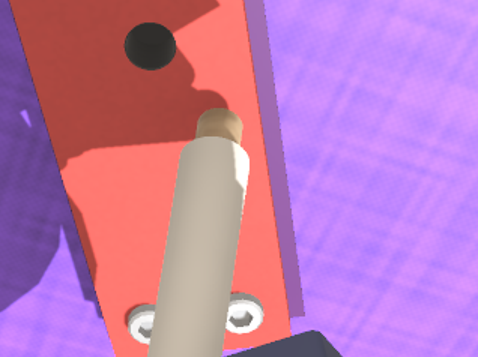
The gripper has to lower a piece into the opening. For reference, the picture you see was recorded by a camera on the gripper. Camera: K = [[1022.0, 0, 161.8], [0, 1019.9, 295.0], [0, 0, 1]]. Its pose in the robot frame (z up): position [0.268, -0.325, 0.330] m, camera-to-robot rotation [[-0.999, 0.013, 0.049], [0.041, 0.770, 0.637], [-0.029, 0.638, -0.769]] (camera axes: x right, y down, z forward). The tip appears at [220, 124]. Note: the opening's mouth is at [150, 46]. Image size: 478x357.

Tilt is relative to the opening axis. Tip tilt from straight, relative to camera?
13° toward the camera.
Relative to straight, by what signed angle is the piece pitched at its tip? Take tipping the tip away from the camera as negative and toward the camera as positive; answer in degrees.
+13°
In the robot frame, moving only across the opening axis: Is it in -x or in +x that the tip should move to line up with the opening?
+x
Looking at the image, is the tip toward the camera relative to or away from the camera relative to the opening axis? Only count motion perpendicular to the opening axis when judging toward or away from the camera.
Away
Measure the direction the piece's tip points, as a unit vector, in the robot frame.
[-0.12, -0.21, -0.97]
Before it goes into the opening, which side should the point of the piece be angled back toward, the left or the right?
It should be angled back toward the left.
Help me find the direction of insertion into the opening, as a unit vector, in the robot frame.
[0.00, 0.00, -1.00]
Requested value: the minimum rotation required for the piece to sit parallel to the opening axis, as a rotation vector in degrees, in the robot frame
[12, -7, 0]
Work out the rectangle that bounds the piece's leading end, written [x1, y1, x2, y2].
[198, 107, 242, 140]
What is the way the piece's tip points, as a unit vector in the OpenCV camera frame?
[0.14, -0.78, 0.60]
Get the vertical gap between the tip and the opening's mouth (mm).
2 mm
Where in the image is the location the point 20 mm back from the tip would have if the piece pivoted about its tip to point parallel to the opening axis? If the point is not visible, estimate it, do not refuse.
[224, 262]
